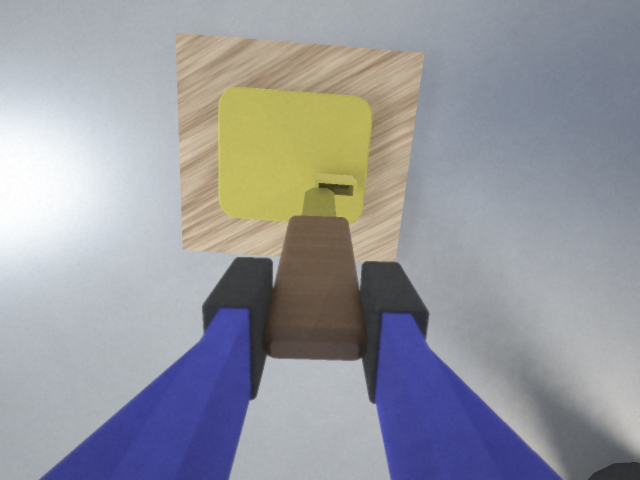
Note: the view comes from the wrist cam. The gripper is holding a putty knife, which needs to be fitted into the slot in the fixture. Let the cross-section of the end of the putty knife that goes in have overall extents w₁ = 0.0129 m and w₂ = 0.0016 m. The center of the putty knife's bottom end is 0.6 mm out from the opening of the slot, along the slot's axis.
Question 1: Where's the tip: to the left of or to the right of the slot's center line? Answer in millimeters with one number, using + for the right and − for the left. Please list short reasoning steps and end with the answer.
Tip at [319, 188], slot at [335, 189]
Gap along the axis ≈ 0.6 mm
Pushed straight in, it lands at [319, 188]
Its miss has a component of 16.0 px to the left
Scale that way ≈ 2.13 px/mm
Offset = 16.0 / 2.13 = 7.5 mm
Answer: -7.5

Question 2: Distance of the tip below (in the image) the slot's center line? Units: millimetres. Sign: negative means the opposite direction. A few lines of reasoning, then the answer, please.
Tip at [319, 188], slot at [335, 189]
Gap along the axis ≈ 0.6 mm
Pushed straight in, it lands at [319, 188]
Its miss has a component of 1.1 px toward the top of the picture
Scale that way ≈ 2.13 px/mm
Offset = 1.1 / 2.13 = 0.5 mm
Answer: -0.5

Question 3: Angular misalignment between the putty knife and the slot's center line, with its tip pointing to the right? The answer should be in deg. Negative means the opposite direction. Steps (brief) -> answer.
Tip at [319, 188]
50 mm back along its center line: [318, 231]
If it were straight, that would be at [319, 209]
The difference has a component of 0.8 px to the left
At about 2.96 px/mm, that's 0.8 / 2.96 = 0.3 mm
Its tail end leans asin(0.3 / 50) = 0° that way
Answer: 0

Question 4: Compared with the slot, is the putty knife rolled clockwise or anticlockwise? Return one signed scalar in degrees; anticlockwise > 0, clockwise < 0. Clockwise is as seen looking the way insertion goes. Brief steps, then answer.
Across its tip, its midline runs from [312, 188] to [326, 188]
Matched to the slot, that would run from [312, 188] to [326, 189]
So it's rolled about 2° anticlockwise
Answer: 2

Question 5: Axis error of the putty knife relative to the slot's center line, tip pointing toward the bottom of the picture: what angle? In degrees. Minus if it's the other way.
-9

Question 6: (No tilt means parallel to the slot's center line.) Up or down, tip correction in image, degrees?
Down 9°

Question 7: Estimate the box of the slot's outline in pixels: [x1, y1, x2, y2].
[317, 182, 353, 196]

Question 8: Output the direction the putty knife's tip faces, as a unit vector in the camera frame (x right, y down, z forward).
[0.01, -0.42, 0.91]

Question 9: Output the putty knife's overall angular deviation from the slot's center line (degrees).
9
